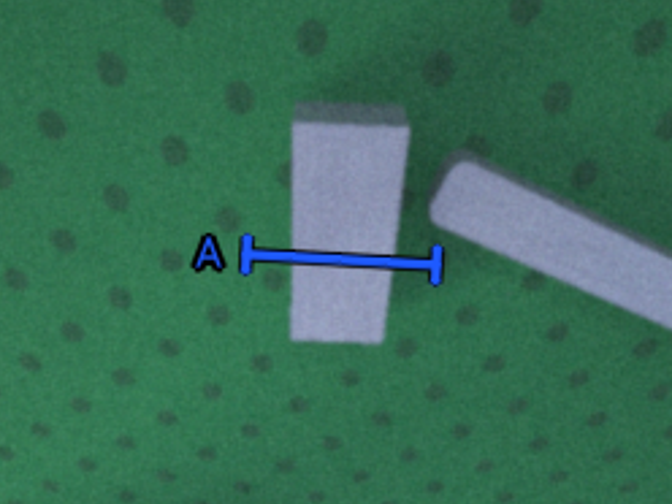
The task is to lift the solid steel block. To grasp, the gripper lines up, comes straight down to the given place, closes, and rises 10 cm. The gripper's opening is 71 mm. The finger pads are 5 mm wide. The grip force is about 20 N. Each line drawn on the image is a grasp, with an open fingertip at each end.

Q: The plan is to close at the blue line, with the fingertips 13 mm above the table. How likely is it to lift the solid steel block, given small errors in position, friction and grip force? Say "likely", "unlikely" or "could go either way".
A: likely
